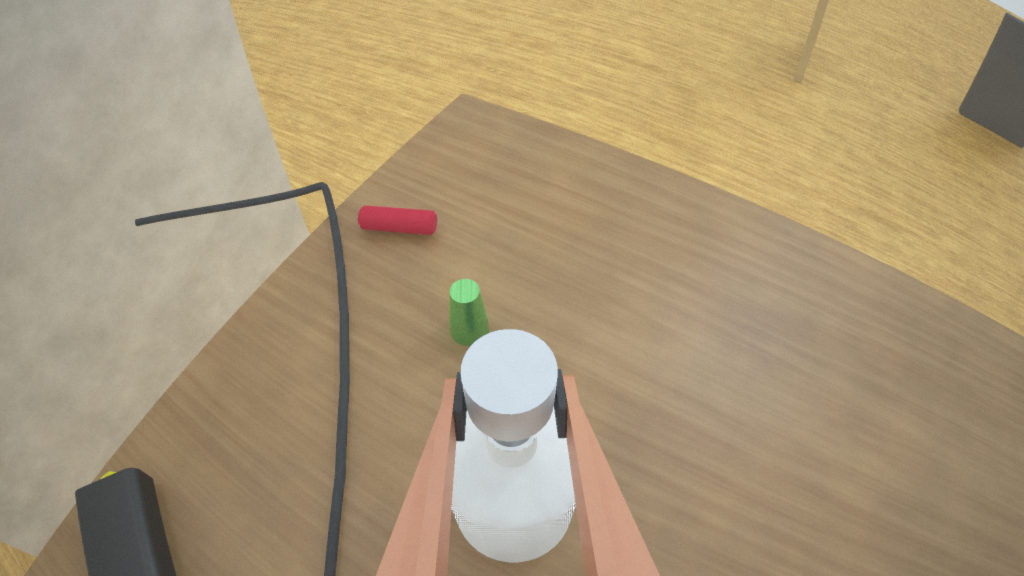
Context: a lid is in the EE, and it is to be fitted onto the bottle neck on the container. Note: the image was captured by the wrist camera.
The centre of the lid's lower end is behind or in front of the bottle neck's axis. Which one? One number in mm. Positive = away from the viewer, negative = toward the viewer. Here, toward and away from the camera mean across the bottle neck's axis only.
-4.9
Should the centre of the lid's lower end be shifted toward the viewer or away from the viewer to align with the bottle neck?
away
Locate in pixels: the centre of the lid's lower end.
(510, 401)
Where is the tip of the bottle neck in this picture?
(511, 426)
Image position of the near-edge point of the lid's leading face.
(511, 441)
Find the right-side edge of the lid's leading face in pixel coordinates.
(553, 399)
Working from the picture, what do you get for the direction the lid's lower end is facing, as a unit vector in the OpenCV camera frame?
[-0.01, 0.60, 0.80]
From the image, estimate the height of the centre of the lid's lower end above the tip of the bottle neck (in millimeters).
28.6
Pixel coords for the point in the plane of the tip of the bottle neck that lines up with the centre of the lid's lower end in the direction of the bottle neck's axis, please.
(511, 441)
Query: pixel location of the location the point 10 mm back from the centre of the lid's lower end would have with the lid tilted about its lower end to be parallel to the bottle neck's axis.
(509, 384)
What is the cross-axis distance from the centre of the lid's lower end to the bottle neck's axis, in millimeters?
4.9
